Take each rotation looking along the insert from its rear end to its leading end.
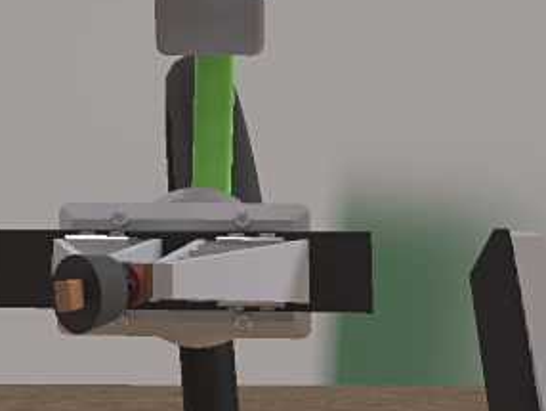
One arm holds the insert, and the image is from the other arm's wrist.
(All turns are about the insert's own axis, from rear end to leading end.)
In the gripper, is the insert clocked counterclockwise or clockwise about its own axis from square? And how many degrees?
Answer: clockwise, 7°
